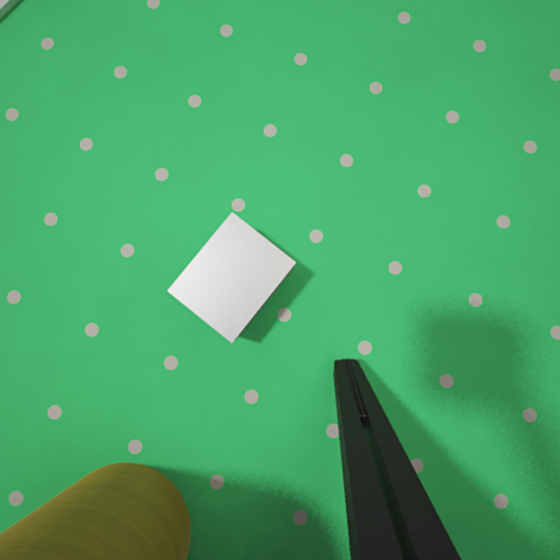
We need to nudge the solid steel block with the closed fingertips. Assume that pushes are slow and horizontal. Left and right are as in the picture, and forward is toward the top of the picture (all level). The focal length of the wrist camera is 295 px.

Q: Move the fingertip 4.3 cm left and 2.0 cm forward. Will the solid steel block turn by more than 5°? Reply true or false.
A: true
